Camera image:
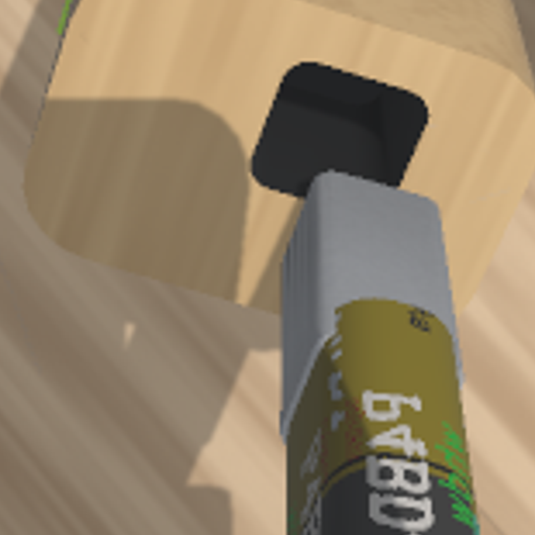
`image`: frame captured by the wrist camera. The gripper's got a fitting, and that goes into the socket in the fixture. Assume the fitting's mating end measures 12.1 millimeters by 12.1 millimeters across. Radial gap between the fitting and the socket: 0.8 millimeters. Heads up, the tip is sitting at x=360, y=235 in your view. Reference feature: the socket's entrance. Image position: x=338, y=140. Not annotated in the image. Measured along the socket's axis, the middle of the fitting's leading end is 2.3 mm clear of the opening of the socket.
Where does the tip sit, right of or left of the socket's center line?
Right

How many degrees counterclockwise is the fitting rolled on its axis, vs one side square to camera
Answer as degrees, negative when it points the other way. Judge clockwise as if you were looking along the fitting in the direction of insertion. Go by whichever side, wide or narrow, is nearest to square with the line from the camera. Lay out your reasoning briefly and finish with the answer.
Across its tip, its midline runs from x=300, y=218 to x=419, y=251
Square to the camera, that would run from x=297, y=238 to x=423, y=231
So it's rolled about 22° clockwise
So: -22

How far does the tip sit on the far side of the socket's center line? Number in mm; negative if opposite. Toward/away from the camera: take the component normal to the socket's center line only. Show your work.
Tip at x=360, y=235, socket at x=338, y=140
Gap along the axis ≈ 2.3 mm
Pushed straight in, it lands at x=359, y=221
Its miss has a component of 81.4 px farther from the camera
Scale that way ≈ 9.37 px/mm
Offset = 81.4 / 9.37 = 8.7 mm
So: 8.7

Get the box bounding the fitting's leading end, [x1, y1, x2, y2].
[281, 166, 441, 300]

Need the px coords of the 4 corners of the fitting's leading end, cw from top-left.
x=320, y=166, x=441, y=200, x=398, y=300, x=281, y=268

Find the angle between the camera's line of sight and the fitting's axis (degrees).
33 degrees

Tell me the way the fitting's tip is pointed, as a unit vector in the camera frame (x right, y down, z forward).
[0.03, -0.46, 0.89]

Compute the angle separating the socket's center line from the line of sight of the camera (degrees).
30 degrees

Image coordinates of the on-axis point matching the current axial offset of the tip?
x=339, y=153
